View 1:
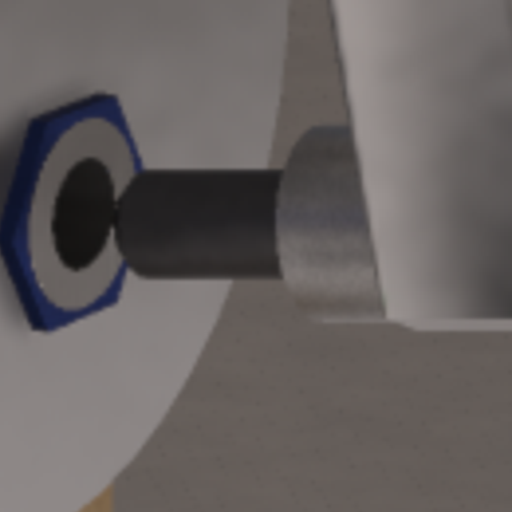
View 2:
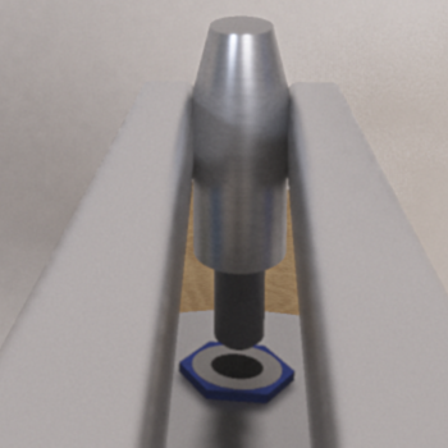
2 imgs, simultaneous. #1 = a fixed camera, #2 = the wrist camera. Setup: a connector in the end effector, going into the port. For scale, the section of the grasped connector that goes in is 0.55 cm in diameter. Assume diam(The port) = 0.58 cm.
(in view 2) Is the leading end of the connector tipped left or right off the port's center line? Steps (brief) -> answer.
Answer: Leading end at (239, 340)
30 mm back along its center line: (241, 82)
If it were straight, that would be at (262, 71)
The difference has a component of 19.7 px left
At about 9.66 px/mm, that's 19.7 / 9.66 = 2.0 mm
Its tail end leans asin(2.0 / 30) = 4° that way, so its leading end points right
Answer: right
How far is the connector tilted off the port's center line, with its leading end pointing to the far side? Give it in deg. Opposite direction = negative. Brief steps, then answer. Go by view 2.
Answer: If it were straight, the connector would be seen about 64° from end-on
It's seen about 56° from end-on
Its tail end leans 64 - 56 = 8° to the near side, so its leading end points to the far side
Answer: 8
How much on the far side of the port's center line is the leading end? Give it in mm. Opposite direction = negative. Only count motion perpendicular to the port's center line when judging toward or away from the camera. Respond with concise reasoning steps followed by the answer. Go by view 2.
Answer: View 2: leading end at (239, 340), port at (237, 366)
View 1: leading end at (132, 224), port at (82, 214)
Let g be the gap along the axis, d the offset away from view 2's camera, and s the offset to the right in view 2
s ≈ 0.0 mm
In view 2 it looks 2.7 mm out along the axis: 0.89 g + 0.45 d = 2.7
In view 1 it looks 0.1 mm across the axis (down is positive): 0.96 d + 0.28 s = 0.1
Solving: g = 3.0 mm, d = 0.1 mm
Answer: 0.1
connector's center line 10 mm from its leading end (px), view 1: (305, 223)
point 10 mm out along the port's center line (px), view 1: (249, 242)
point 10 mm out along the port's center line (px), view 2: (244, 279)
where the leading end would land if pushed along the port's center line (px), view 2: (236, 365)
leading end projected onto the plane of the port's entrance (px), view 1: (83, 216)
